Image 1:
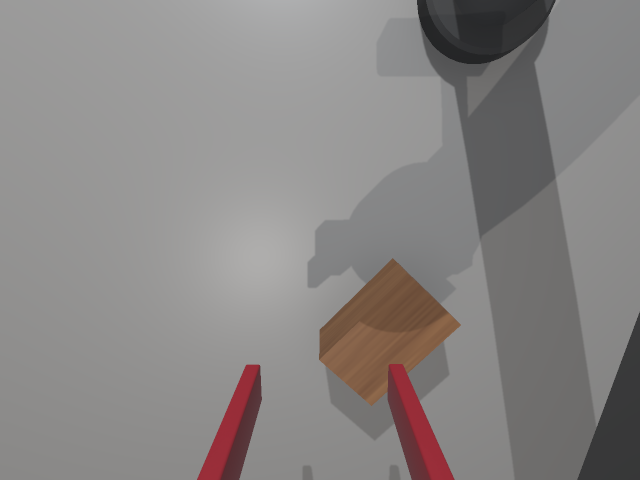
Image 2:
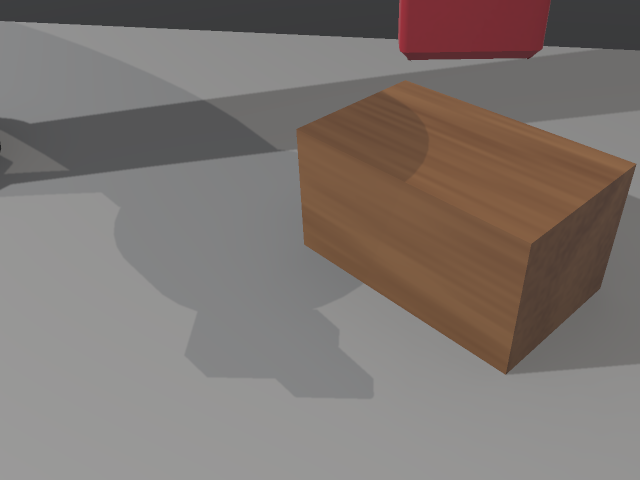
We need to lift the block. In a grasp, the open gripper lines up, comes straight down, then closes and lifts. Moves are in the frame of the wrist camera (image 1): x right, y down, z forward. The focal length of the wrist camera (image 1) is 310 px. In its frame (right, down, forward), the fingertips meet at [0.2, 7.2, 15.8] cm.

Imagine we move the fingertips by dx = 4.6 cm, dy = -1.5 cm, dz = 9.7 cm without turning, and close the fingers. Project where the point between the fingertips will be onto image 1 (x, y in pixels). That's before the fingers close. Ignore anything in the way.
[379, 309]

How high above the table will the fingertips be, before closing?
1.0 cm

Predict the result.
A finger hits the block on the way in.

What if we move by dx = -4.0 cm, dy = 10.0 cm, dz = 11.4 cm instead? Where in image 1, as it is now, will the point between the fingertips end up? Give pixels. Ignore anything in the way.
[277, 435]

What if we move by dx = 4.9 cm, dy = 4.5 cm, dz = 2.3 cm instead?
[407, 440]

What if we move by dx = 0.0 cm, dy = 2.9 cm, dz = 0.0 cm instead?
[324, 438]

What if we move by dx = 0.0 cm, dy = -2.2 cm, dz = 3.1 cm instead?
[323, 321]

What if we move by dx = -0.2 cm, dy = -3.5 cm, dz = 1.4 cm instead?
[320, 305]

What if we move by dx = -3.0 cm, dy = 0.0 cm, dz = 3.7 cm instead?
[275, 354]
